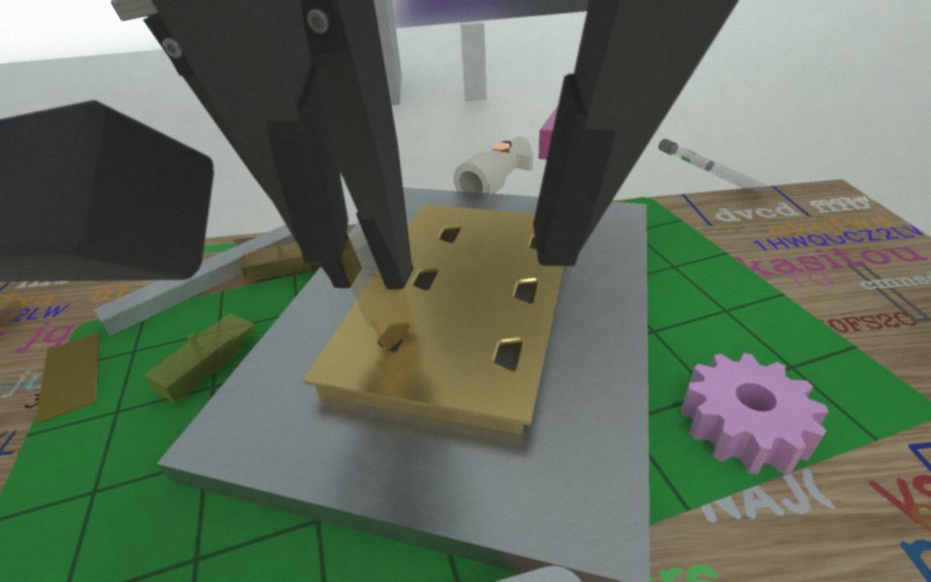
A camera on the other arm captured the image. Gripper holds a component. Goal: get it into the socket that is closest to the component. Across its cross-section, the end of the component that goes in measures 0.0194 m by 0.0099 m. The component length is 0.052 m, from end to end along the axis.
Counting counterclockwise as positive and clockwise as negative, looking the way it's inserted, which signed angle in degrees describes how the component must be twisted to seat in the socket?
25°

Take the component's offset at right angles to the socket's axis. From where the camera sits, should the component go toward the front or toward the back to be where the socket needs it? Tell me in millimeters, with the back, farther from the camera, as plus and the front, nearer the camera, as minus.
+2.1 mm

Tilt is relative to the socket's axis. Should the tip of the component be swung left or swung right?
It should be swung left.

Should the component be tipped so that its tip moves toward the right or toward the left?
Its tip should move toward the left.

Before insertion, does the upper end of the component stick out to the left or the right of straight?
left

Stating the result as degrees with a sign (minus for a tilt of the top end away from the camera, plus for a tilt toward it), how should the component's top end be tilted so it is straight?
+5°

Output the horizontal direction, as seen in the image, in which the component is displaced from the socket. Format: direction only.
right

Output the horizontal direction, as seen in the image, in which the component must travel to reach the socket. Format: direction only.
left

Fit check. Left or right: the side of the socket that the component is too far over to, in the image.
Right
